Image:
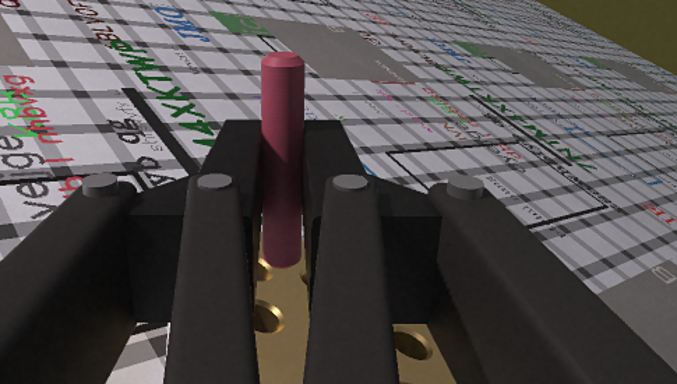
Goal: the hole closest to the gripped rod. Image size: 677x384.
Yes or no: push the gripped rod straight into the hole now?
No. Tilt the gripped rod's tail end 18° right and 4° farther from the camera, pivoting on its leading end. Shift the gripped rod 1 mm farther from the camera. Then guide it straight in.

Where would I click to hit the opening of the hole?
[260, 315]

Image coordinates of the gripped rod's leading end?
[281, 262]

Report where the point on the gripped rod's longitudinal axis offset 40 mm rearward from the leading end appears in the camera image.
[282, 62]

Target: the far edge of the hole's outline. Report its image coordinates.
[264, 303]

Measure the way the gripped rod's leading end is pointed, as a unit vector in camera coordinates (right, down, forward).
[0.00, 0.91, 0.42]

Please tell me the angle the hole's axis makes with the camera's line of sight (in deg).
55°

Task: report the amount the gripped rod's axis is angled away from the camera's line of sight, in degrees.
58°

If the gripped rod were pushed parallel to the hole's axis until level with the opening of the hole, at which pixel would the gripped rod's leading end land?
[259, 317]
